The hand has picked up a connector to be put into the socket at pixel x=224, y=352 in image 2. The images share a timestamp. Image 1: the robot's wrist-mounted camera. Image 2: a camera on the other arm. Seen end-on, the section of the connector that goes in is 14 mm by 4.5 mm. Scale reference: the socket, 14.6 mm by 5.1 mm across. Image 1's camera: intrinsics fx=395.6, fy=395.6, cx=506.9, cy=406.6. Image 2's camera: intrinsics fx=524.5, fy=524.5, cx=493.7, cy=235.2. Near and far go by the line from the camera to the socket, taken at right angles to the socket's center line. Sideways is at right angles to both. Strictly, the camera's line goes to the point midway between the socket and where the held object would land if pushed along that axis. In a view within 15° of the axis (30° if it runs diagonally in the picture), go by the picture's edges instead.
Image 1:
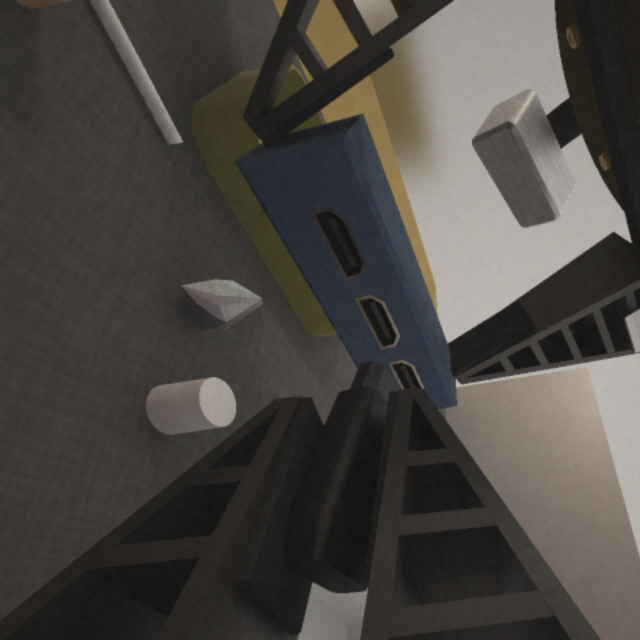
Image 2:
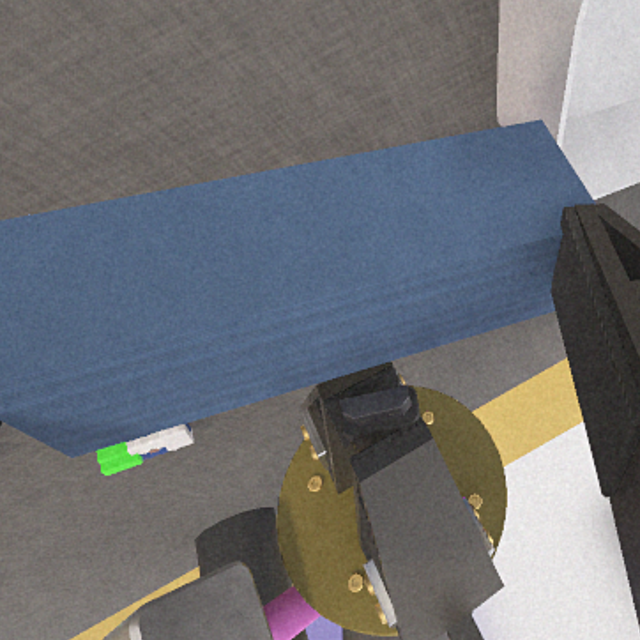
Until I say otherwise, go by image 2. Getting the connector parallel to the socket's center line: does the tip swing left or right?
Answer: right

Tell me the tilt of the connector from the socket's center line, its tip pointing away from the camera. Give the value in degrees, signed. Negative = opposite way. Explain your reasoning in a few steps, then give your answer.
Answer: Tip at [375, 402]
30 mm back along its center line: [386, 427]
If it were straight, that would be at [386, 446]
The difference has a component of 15.5 px away from the camera
At about 3.85 px/mm, that's 15.5 / 3.85 = 4.0 mm
Its back end leans asin(4.0 / 30) = 8° that way, so its tip points toward the camera
So: -8

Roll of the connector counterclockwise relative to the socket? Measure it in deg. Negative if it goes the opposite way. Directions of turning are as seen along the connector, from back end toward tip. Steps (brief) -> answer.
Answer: Across its tip, its midline runs from [341, 410] to [409, 394]
Matched to the socket, that would run from [341, 413] to [408, 391]
So it's rolled about 6° counterclockwise
So: 6

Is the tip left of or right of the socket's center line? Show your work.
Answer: Tip at [375, 402], socket at [224, 352]
Gap along the axis ≈ 27.7 mm
Pushed straight in, it lands at [360, 340]
Its miss has a component of 127.8 px right
Scale that way ≈ 6.72 px/mm
Offset = 127.8 / 6.72 = 19.0 mm
So: right
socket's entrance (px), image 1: [342, 244]
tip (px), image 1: [387, 384]
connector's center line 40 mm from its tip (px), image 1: [327, 577]
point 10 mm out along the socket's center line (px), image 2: [242, 377]
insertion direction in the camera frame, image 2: [0.08, -0.62, -0.78]
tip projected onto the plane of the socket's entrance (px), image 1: [397, 316]
